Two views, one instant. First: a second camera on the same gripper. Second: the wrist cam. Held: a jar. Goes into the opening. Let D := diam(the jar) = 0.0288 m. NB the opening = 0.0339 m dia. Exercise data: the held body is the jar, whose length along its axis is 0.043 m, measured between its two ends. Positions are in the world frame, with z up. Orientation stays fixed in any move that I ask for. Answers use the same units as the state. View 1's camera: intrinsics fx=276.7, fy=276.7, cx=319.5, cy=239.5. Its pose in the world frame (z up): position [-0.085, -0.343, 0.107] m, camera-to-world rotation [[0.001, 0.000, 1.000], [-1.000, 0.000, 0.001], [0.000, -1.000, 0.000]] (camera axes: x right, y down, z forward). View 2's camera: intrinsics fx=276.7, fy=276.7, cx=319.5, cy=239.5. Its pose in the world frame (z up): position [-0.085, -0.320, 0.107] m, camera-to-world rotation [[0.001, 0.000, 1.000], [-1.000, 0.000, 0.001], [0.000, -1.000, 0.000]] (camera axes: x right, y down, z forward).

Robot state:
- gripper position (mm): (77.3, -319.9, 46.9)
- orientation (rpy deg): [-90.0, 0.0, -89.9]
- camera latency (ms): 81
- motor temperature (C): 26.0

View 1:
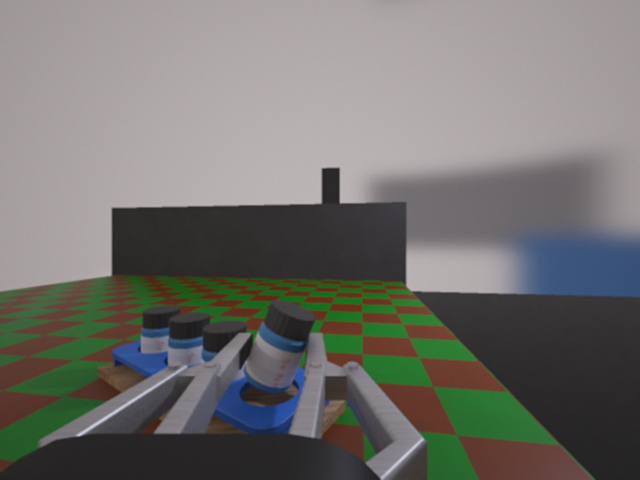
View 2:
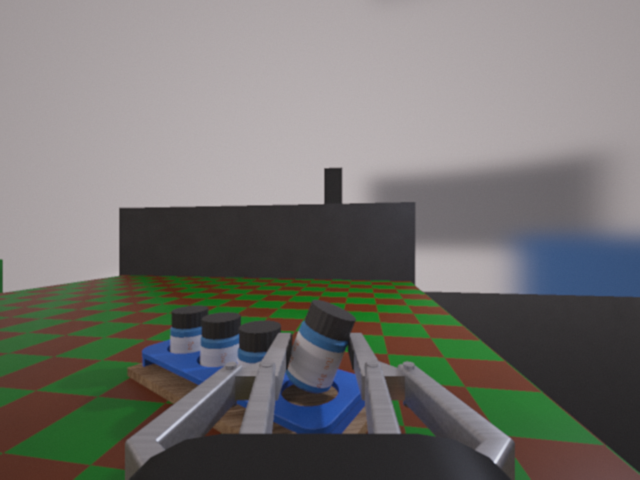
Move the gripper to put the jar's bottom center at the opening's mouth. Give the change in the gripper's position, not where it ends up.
(0.1, -2.0, -5.8)
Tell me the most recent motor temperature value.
26.0 C
